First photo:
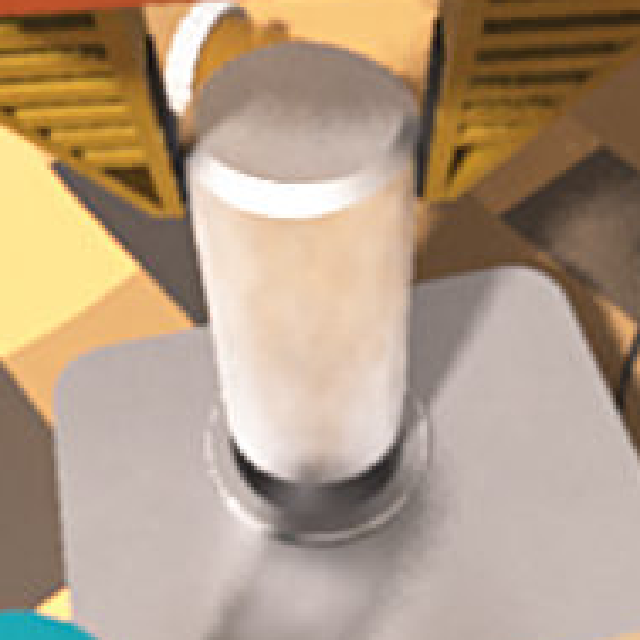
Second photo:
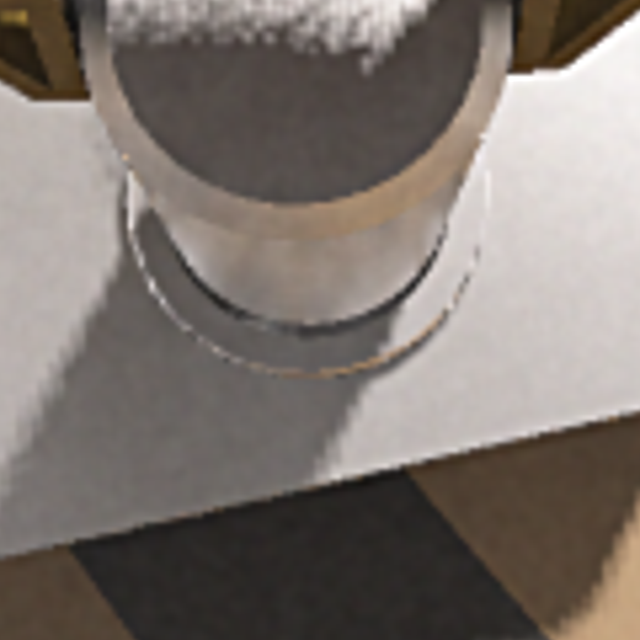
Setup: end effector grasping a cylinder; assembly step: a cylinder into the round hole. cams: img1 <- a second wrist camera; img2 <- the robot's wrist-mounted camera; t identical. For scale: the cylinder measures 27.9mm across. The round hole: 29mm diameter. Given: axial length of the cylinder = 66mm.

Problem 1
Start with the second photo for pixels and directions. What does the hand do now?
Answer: It's lined up and straight, so slide it straight in.
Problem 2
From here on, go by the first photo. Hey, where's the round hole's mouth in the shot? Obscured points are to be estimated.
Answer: (317, 435)
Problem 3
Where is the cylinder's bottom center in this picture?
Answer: (315, 410)
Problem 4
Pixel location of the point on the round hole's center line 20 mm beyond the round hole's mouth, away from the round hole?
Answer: (313, 369)
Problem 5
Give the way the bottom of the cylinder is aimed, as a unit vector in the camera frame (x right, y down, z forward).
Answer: [0.04, 0.63, 0.78]
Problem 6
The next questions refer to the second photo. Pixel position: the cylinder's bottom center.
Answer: (306, 182)
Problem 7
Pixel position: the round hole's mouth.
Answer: (307, 194)
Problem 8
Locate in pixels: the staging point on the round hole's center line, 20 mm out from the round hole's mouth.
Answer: (305, 160)
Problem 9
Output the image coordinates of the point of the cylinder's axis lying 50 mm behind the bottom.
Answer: (299, 73)
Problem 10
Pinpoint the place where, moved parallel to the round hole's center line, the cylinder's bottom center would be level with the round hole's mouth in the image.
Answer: (307, 194)
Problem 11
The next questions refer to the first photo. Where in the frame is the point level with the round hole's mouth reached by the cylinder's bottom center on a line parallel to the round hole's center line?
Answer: (317, 435)
